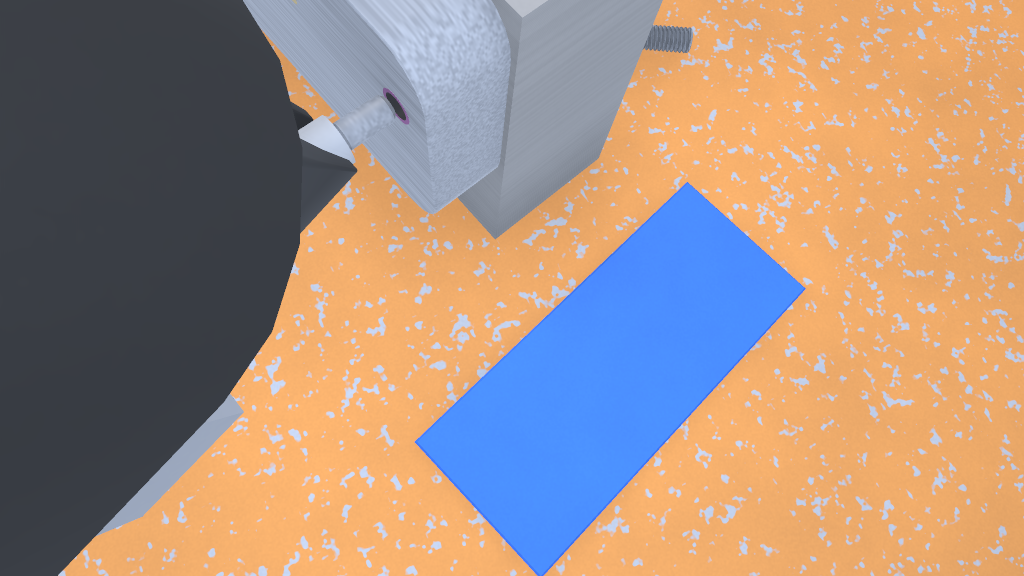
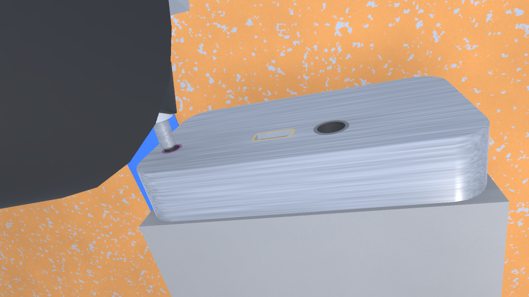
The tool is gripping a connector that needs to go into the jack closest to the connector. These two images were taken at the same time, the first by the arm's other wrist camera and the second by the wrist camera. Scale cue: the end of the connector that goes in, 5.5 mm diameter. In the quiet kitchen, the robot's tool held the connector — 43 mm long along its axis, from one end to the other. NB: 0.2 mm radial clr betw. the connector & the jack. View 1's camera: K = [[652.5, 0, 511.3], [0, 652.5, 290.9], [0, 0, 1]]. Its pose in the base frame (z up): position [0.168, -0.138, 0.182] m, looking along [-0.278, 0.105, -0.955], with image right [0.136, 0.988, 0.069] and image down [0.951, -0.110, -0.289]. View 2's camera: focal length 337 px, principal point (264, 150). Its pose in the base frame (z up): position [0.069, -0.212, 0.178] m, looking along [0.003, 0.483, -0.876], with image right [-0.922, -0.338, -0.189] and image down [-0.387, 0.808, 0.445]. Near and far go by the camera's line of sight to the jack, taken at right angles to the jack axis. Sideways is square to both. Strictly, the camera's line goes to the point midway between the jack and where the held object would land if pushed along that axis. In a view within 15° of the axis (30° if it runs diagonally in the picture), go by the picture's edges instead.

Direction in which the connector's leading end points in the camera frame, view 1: [0.77, -0.60, 0.24]
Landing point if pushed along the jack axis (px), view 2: (170, 150)
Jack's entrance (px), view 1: (396, 106)
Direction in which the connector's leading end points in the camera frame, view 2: [0.20, 0.89, 0.41]
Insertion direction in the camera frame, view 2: [0.22, 0.89, 0.40]

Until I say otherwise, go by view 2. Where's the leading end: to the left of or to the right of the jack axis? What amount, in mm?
0.7 mm left
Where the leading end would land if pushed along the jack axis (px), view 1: (395, 101)

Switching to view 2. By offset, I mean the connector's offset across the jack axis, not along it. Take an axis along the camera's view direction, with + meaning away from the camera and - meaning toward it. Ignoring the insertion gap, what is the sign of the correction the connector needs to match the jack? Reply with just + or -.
+

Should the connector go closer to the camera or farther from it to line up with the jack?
Farther
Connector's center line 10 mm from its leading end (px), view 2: (159, 121)
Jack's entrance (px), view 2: (172, 148)
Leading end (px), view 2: (169, 147)
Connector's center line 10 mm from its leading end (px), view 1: (343, 136)
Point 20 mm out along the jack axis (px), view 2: (152, 96)
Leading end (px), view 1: (389, 106)
